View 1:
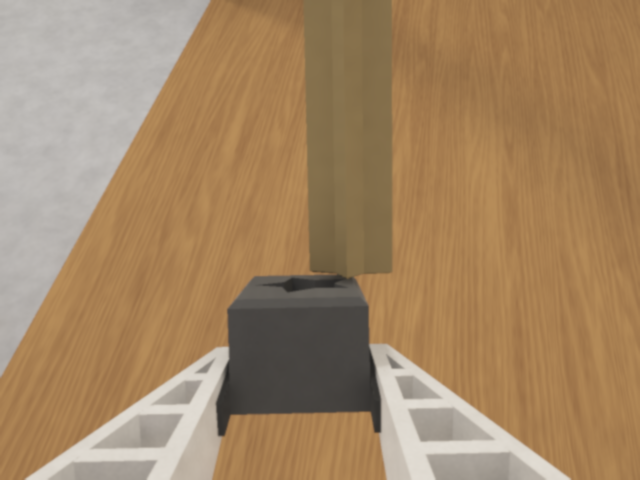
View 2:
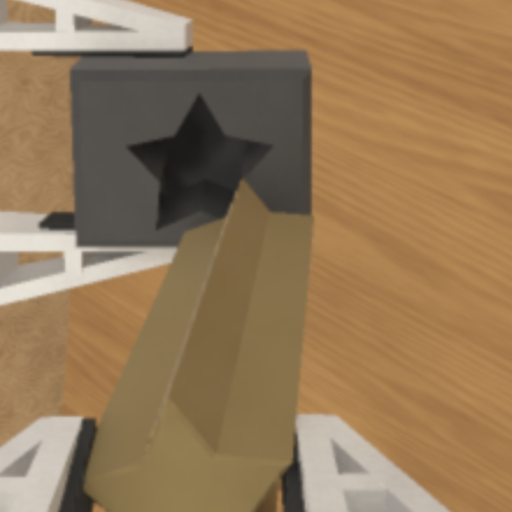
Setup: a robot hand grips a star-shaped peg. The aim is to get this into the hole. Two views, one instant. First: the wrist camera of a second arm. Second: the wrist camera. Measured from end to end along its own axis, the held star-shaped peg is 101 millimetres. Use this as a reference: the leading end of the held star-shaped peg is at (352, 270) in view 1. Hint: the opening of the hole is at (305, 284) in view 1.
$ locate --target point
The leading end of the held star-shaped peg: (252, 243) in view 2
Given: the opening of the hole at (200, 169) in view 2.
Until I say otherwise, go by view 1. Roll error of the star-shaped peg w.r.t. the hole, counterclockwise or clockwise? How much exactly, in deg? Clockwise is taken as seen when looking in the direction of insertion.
Counterclockwise, 8°

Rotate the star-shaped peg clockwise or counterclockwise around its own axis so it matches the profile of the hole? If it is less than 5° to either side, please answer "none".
Clockwise

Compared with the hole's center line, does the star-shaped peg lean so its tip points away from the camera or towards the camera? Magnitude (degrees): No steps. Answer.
Away, 4°

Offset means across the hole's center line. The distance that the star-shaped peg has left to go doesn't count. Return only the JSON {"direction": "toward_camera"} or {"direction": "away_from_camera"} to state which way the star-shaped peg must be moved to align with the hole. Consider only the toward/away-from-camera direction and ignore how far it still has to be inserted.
{"direction": "toward_camera"}

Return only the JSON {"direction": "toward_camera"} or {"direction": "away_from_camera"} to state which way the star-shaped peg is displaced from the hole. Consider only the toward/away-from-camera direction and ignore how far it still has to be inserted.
{"direction": "away_from_camera"}
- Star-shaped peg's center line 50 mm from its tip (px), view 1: (349, 92)
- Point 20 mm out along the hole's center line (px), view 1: (304, 210)
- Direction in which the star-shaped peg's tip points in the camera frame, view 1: [0.02, 0.99, 0.15]
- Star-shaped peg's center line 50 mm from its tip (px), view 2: (228, 339)
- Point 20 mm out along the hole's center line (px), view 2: (196, 196)
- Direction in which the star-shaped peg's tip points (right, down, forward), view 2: [0.08, -0.21, 0.97]
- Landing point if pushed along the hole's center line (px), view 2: (252, 240)
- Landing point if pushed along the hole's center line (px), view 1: (352, 278)

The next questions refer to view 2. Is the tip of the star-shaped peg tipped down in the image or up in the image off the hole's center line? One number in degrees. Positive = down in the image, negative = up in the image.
0

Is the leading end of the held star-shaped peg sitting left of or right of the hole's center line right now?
Right

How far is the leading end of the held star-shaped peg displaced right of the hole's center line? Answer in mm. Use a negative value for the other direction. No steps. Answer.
+9.4

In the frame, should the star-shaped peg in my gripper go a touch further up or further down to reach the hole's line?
up

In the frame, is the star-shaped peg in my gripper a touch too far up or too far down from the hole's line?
down
